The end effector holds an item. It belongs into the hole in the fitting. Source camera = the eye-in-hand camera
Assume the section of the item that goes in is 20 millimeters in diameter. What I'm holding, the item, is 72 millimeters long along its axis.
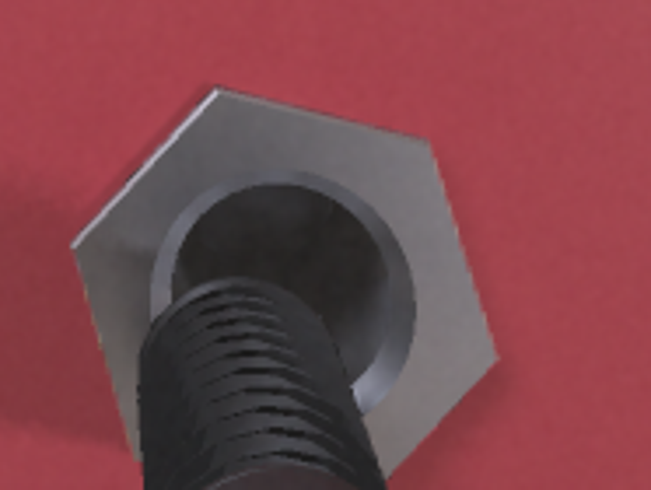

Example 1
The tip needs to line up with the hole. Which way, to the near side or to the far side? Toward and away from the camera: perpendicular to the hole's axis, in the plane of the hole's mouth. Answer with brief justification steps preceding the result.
Tip at [240, 376], hole at [282, 303]
Gap along the axis ≈ 1.4 mm
Pushed straight in, it lands at [239, 369]
Its miss has a component of 58.8 px to the far side
Scale that way ≈ 10.73 px/mm
Offset = 58.8 / 10.73 = 5.5 mm
=> near side
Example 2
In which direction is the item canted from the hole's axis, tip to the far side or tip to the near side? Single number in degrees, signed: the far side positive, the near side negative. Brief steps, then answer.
If it were straight, the item would be seen about 24° from end-on
It's seen about 25° from end-on
Its rear end leans 25 - 24 = 1° to the far side, so its tip points to the near side
=> -1
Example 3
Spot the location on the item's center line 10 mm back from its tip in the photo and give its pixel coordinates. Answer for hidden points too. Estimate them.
[250, 430]
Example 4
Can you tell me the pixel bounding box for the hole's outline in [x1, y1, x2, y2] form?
[171, 190, 394, 417]
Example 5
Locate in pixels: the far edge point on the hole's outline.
[303, 417]
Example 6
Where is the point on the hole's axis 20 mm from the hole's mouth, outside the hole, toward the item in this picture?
[305, 402]
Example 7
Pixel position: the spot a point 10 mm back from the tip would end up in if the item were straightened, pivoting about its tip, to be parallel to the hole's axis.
[247, 428]
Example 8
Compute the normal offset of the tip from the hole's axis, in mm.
7.6 mm
